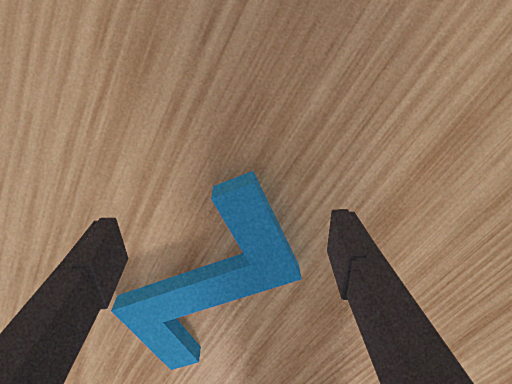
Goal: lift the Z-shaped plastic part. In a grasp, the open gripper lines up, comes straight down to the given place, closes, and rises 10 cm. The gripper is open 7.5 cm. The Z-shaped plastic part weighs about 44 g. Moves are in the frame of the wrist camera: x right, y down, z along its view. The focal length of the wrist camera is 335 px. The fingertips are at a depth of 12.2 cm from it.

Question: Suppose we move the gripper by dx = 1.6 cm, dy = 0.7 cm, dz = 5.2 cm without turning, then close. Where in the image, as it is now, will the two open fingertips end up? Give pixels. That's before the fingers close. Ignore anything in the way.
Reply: (194, 237) and (338, 232)

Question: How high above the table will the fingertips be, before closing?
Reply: 0.5 cm

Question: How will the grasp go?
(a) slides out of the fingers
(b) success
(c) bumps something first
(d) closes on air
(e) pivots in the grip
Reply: b

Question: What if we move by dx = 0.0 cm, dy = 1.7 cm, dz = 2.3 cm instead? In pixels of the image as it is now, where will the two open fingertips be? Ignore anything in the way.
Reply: (144, 271) and (317, 264)

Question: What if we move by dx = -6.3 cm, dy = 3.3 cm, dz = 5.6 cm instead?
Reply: (47, 286) and (188, 281)
